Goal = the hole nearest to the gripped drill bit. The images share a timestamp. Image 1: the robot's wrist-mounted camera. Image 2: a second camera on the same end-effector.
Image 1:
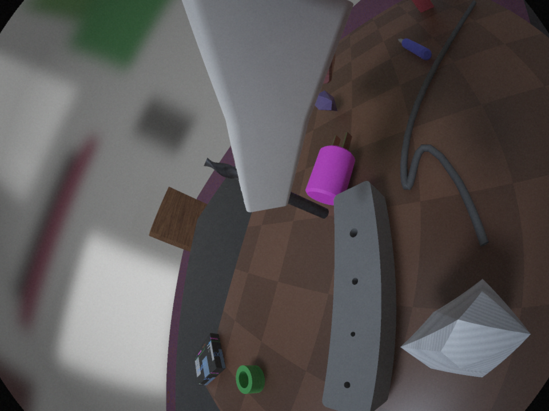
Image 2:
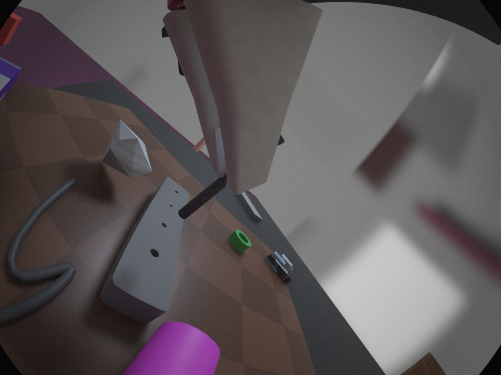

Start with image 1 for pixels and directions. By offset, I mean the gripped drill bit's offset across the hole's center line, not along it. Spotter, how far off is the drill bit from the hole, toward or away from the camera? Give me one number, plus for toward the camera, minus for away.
+2.5 mm
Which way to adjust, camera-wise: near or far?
Far.
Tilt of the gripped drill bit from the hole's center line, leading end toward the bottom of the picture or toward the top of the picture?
up
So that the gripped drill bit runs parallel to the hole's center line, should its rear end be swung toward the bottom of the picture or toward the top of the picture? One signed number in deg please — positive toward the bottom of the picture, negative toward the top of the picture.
-5
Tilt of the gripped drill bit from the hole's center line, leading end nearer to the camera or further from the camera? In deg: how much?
5 deg nearer
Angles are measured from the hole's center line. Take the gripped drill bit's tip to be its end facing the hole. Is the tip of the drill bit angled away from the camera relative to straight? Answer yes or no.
no
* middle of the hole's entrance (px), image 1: (353, 232)
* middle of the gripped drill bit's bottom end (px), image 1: (325, 213)
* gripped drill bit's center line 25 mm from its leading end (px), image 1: (277, 192)
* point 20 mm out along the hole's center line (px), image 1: (331, 220)
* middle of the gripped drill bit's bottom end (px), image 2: (181, 215)
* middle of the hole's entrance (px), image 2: (154, 253)
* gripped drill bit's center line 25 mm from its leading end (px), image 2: (224, 180)
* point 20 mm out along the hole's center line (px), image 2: (176, 229)
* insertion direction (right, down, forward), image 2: [-0.72, 0.68, 0.11]
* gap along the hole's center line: 27.4 mm
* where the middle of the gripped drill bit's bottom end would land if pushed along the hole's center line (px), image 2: (150, 249)
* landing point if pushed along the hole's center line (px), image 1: (357, 232)
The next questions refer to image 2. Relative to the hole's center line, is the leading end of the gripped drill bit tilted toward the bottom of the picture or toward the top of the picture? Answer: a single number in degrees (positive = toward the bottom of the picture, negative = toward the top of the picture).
-6
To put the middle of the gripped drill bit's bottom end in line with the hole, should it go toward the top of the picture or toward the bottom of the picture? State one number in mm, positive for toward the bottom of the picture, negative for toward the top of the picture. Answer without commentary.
2.8
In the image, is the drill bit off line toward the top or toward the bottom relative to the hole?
Toward the top
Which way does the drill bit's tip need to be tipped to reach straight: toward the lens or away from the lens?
Away from the lens, by 2°.
